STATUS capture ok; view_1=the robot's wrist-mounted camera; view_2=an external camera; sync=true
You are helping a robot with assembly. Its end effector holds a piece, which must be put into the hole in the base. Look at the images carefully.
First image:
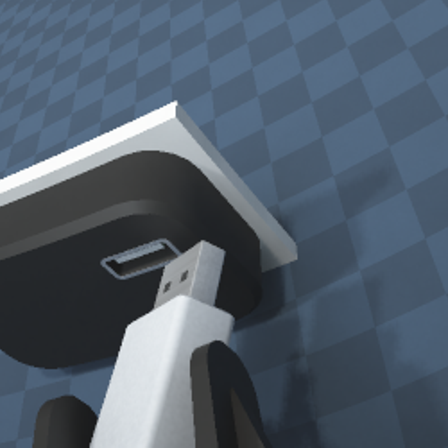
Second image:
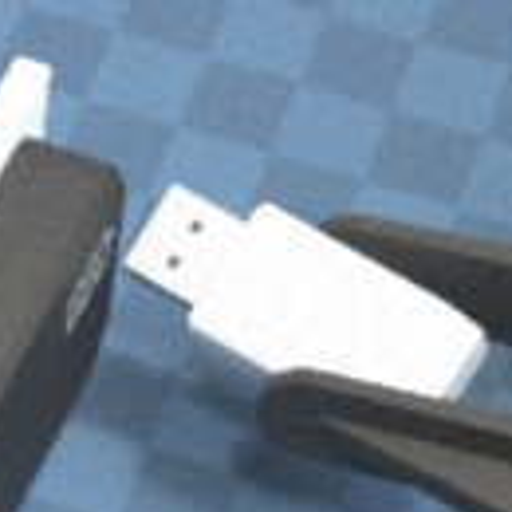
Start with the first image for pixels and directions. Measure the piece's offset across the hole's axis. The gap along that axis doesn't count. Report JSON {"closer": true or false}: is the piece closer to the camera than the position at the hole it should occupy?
{"closer": true}

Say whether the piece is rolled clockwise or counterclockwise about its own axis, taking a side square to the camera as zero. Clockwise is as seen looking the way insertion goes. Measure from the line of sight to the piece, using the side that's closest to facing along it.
Clockwise

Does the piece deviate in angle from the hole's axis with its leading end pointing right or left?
Right

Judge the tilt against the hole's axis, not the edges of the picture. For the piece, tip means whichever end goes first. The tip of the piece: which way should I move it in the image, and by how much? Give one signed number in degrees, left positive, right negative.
9°

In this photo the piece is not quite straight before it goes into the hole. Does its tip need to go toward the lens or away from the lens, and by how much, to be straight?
Away from the lens, 7°

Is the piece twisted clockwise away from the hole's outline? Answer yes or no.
No

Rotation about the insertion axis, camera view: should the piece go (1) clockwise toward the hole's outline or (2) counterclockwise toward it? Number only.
1

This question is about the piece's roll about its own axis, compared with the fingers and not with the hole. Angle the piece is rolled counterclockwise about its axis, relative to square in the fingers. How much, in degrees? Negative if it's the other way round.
26
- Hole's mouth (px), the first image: (141, 259)
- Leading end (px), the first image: (194, 258)
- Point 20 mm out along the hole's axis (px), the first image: (130, 356)
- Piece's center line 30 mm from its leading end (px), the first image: (151, 426)
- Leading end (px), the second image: (150, 229)
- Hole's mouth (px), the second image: (88, 280)
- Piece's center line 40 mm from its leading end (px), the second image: (412, 378)
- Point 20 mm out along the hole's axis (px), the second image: (233, 333)
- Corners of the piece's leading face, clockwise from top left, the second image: (173, 183), (178, 195), (127, 275), (122, 263)
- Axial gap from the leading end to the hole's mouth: 4 mm
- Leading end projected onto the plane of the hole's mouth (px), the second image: (121, 219)
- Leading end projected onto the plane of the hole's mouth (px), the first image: (195, 239)

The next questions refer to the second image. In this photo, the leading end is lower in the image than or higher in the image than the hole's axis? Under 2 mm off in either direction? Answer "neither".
Higher

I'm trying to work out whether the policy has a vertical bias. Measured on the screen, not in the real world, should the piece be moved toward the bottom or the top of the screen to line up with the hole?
Bottom
